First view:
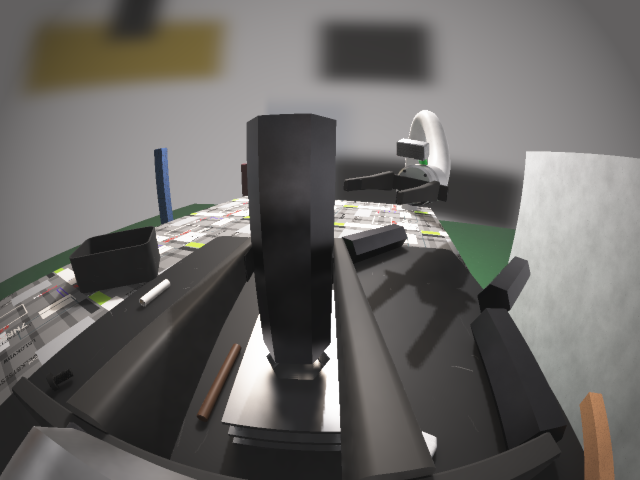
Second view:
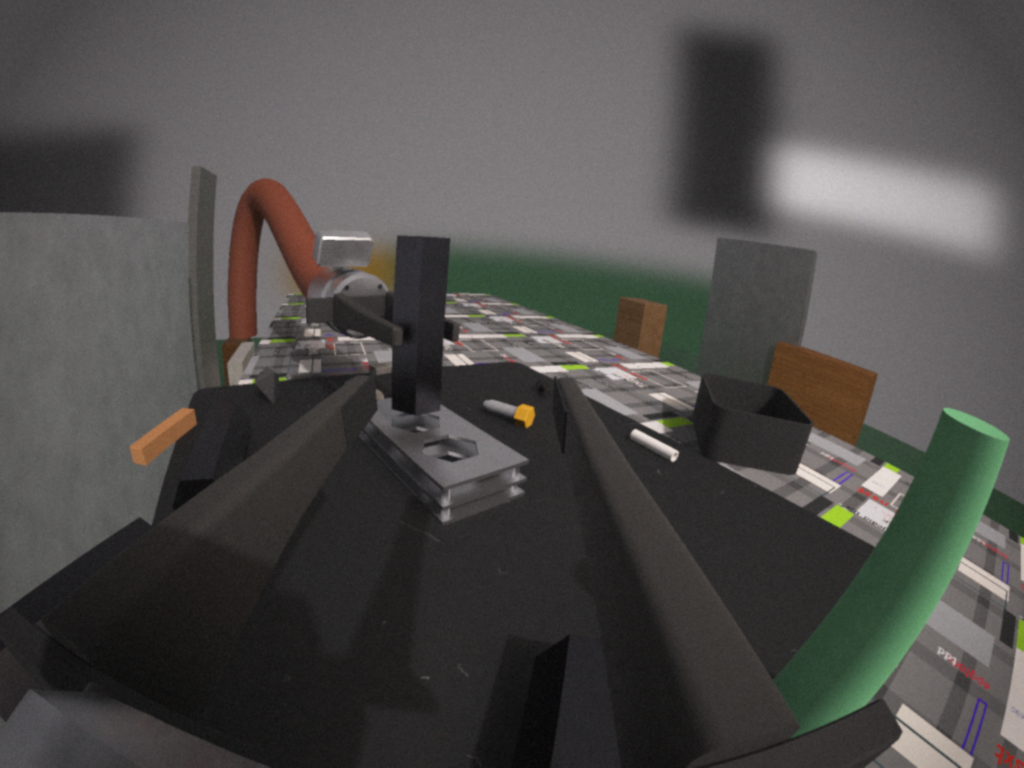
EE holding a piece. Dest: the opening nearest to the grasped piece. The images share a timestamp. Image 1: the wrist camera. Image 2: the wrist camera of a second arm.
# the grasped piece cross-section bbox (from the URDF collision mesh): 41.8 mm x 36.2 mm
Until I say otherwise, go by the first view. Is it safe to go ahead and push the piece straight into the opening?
Yes. It's lined up and straight, so push it straight in.

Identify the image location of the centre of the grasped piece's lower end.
[296, 343]

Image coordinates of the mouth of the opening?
[297, 358]

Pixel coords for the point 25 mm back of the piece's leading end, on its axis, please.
[294, 310]

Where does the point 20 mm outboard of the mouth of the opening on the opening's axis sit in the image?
[296, 335]

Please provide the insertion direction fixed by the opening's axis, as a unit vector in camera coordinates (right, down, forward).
[-0.01, 0.94, 0.33]

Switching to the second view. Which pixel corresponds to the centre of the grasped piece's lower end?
[416, 404]

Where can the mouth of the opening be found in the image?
[416, 421]

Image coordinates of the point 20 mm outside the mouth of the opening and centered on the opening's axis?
[416, 396]

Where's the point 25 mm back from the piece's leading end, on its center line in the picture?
[417, 373]

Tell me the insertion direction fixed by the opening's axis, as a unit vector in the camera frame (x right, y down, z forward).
[-0.09, 0.95, 0.31]

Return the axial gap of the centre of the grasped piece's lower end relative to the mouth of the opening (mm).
13.4

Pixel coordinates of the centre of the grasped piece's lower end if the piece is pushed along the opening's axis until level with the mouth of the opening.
[416, 421]

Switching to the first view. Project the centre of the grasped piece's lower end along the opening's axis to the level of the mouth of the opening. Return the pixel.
[297, 358]
